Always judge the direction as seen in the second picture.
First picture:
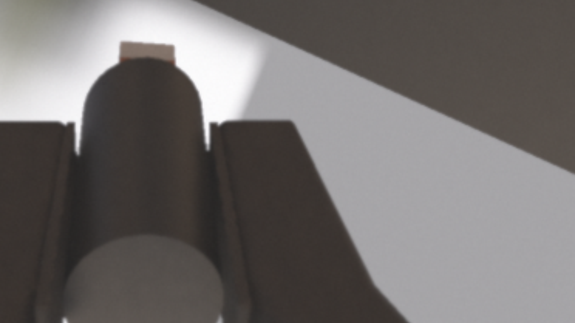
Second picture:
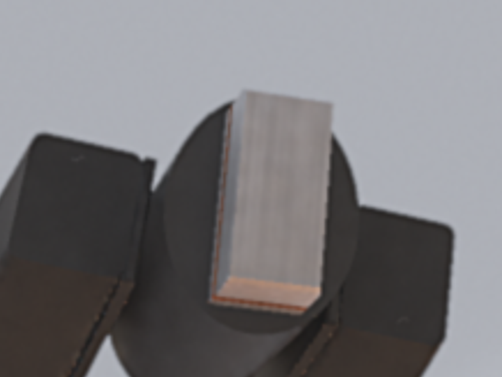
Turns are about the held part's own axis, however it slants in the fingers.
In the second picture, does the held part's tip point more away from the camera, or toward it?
toward
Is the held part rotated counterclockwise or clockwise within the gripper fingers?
counterclockwise
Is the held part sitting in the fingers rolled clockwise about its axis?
no
